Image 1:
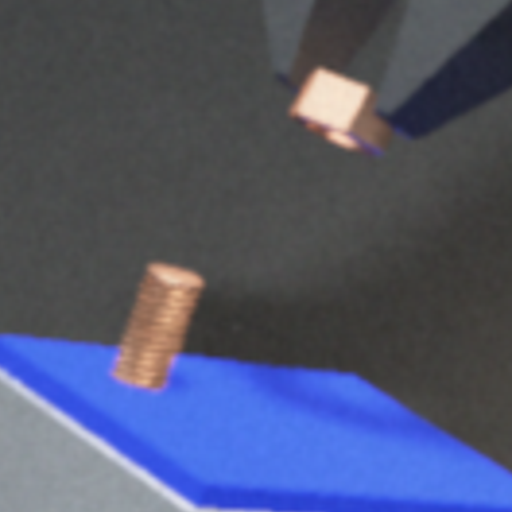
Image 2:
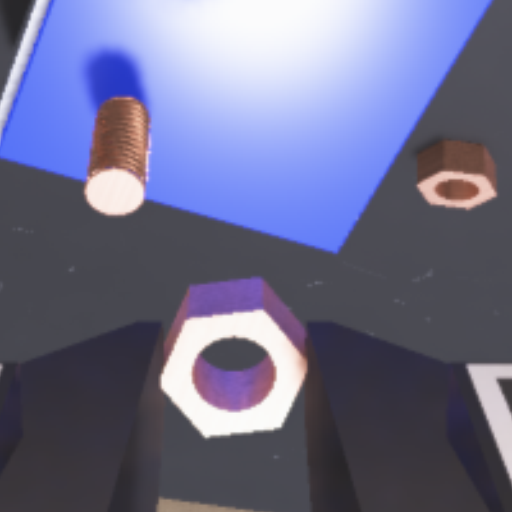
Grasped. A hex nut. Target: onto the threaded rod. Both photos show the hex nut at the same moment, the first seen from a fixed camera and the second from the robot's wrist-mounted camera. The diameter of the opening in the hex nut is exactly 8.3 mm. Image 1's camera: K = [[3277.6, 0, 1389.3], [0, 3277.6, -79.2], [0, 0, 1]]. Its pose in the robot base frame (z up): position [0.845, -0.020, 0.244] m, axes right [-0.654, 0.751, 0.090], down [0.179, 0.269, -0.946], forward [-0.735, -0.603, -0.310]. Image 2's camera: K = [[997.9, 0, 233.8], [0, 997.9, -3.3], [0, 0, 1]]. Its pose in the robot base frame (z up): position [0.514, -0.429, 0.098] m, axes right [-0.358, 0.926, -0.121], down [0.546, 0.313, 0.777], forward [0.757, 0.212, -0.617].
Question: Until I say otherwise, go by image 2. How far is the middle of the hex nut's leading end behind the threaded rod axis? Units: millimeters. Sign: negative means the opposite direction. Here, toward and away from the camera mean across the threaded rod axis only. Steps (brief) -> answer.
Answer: Image 2: leading end at (233,335), threaded rod at (114,192)
Image 1: leading end at (335,136), threaded rod at (175,274)
Let g be the gap along the axis, d the offset away from image 2's camera, and s the offset to the right in image 2
s ≈ 14.2 mm
In image 2 it looks 13.4 mm out along the axis: 0.66 g + 0.75 d - 0.06 s = 13.4
In image 1 it looks 24.1 mm out along the axis: 0.98 g - 0.17 d - 0.12 s = 24.1
Solving: g = 25.7 mm, d = -3.6 mm
=> -3.6
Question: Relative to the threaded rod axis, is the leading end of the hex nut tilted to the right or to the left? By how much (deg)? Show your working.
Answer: Leading end at (233,335)
10 mm back along its center line: (233,394)
If it were straight, that would be at (236,419)
The difference has a component of 4.8 px to the left
At about 10.55 px/mm, that's 4.8 / 10.55 = 0.5 mm
Its tail end leans asin(0.5 / 10) = 3° that way, so its leading end points to the right
=> 3 degrees right
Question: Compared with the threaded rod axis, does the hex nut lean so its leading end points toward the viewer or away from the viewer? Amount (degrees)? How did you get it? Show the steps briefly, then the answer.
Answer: If it were straight, the hex nut would be seen about 49° from end-on
It's seen about 31° from end-on
Its tail end leans 49 - 31 = 18° toward the viewer, so its leading end points away from the viewer
=> 18 degrees away
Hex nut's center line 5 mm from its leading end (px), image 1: (352,104)
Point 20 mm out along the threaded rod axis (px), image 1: (224,139)
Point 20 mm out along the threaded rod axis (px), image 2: (101,315)
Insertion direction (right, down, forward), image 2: [-0.03, -0.50, 0.86]
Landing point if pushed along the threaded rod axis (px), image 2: (228,173)
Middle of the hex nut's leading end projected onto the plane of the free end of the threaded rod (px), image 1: (272,311)
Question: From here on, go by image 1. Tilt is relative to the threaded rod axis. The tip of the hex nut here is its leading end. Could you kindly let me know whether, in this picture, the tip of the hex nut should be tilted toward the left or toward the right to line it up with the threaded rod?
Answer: The tip should be tilted toward the right.
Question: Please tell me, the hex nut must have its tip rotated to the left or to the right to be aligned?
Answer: To the right.
